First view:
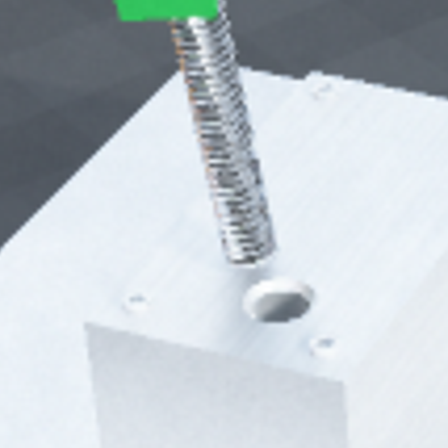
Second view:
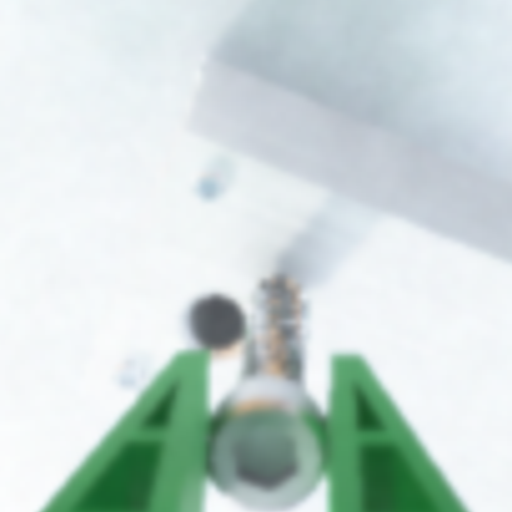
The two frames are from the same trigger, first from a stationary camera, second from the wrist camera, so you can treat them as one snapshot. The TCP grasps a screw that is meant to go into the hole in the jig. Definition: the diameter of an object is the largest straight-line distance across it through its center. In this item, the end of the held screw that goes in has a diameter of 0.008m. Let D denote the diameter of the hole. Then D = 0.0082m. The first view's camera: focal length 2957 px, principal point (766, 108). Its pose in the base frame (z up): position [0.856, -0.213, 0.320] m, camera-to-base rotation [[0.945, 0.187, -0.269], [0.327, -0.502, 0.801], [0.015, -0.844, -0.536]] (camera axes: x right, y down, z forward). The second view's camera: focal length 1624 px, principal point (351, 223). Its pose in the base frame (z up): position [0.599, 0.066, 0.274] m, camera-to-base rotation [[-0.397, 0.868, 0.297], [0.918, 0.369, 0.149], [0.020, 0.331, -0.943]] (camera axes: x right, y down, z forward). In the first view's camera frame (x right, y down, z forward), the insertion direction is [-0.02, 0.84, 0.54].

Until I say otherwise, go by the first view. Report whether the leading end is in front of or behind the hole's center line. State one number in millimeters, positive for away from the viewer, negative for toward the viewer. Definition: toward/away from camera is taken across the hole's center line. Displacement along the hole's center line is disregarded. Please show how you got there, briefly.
The first view: leading end at (252, 254), hole at (279, 300)
The second view: leading end at (278, 302), hole at (217, 326)
Let g be the gap along the axis, d the offset away from the first view's camera, and s the offset to the right in the first view
s ≈ -3.3 mm
In the first view it looks 7.0 mm out along the axis: 0.81 g + 0.58 d = 7.0
In the second view it looks 7.6 mm across the axis (right is positive): 0.96 d + 0.28 s = 7.6
Solving: g = 2.3 mm, d = 8.9 mm
So: 8.9
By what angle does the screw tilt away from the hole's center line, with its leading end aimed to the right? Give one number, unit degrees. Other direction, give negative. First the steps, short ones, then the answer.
Leading end at (252, 254)
30 mm back along its center line: (212, 78)
If it were straight, that would be at (235, 76)
The difference has a component of 23.1 px to the left
At about 7.34 px/mm, that's 23.1 / 7.34 = 3.1 mm
Its back end leans asin(3.1 / 30) = 6° that way, so its leading end points to the right
So: 6
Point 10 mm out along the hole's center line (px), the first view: (274, 242)
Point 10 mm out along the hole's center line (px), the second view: (212, 357)
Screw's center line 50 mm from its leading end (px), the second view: (267, 438)
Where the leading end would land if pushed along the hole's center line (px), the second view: (278, 296)
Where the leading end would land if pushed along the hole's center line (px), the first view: (253, 267)
